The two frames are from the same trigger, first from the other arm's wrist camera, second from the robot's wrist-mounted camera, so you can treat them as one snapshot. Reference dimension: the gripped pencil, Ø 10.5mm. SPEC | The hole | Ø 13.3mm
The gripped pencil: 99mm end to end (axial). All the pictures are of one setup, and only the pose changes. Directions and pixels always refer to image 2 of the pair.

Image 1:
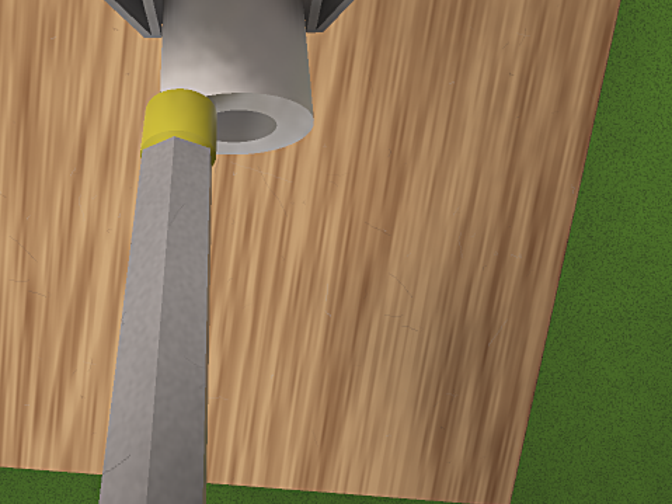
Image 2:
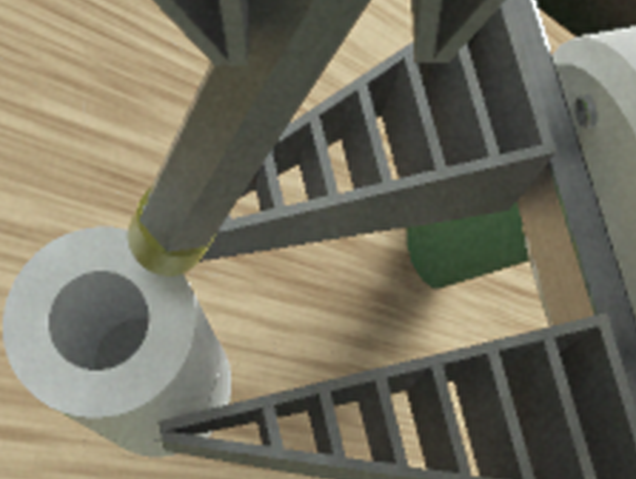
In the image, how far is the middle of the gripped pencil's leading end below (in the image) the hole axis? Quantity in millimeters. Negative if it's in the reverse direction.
-10.3
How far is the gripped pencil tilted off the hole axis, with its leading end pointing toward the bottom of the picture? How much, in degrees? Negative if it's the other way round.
4.6
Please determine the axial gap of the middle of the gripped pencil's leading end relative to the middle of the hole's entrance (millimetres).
1.5

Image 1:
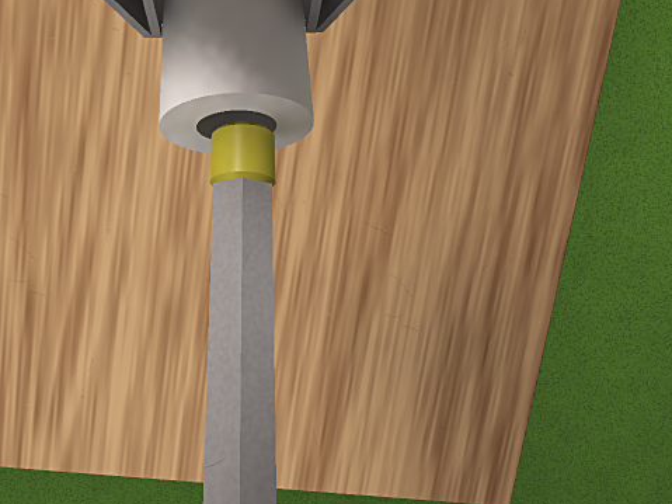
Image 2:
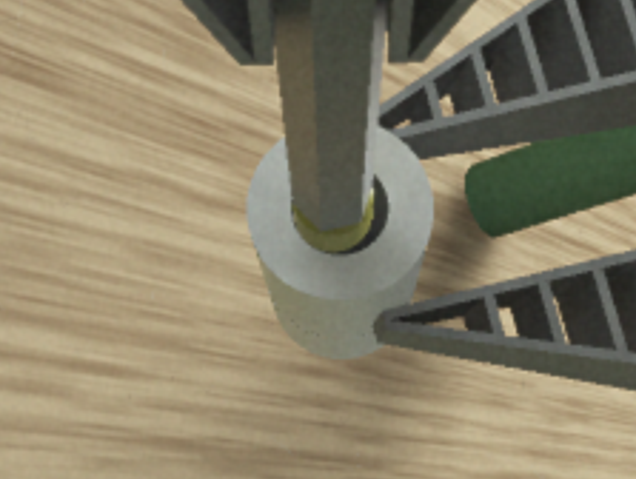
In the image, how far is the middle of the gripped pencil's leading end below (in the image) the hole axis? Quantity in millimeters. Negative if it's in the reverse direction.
1.3
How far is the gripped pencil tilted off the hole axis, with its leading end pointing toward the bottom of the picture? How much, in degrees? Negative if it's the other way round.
2.5
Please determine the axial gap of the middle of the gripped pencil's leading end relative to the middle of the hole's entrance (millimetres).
0.3
